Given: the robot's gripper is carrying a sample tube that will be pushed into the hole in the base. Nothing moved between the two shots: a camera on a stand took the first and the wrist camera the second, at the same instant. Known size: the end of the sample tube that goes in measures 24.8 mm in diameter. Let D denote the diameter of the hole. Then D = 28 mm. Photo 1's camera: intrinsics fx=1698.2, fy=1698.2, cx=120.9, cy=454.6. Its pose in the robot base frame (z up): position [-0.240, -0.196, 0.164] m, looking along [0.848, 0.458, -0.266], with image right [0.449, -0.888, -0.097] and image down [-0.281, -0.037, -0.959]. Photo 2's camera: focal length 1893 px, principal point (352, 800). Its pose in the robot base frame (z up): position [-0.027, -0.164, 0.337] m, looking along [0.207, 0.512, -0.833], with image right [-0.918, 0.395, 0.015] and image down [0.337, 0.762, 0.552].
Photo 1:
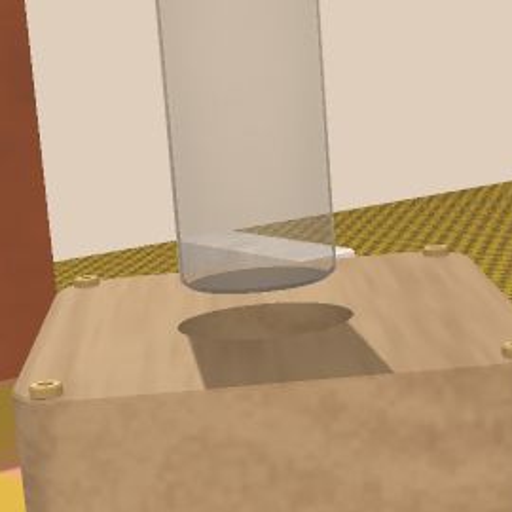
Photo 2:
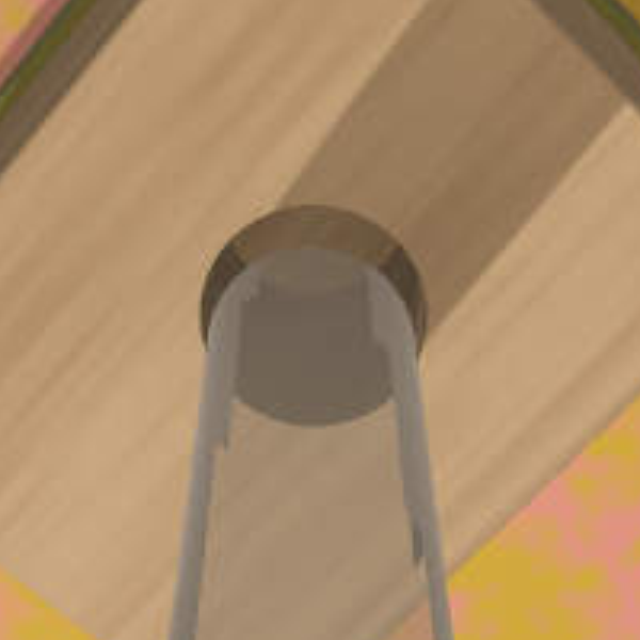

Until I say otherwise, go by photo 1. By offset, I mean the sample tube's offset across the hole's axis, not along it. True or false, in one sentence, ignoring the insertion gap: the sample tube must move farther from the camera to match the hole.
False, it must not move farther from the camera.
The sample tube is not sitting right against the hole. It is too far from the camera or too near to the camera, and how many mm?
Too far from the camera, by 1.0 mm.
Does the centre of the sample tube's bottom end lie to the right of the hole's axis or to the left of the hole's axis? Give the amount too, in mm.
Left, 0.5 mm
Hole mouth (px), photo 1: (264, 320)
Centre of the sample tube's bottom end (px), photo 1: (258, 279)
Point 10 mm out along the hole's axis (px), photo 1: (260, 258)
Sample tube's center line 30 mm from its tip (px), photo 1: (243, 87)
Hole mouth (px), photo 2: (313, 319)
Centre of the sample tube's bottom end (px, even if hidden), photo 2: (311, 346)
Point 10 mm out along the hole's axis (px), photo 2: (313, 348)
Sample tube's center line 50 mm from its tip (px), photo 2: (311, 525)
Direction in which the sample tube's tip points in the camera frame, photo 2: [-0.02, -0.55, 0.83]
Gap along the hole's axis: 6.4 mm
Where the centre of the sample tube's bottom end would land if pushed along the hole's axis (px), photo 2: (311, 328)
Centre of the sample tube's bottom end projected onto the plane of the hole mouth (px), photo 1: (261, 319)
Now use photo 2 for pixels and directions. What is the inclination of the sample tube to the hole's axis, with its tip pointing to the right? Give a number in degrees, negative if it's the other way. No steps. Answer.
-0.2
